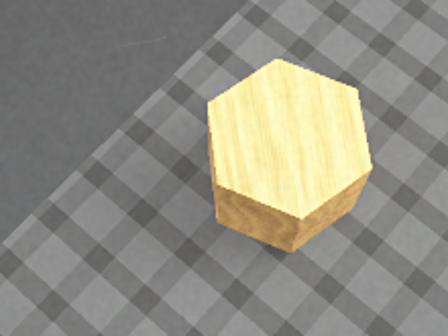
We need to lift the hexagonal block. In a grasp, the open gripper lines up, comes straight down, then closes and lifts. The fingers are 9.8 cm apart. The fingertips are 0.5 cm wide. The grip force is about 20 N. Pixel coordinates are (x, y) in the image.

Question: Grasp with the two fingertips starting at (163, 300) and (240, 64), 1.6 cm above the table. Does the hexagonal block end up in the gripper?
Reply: No
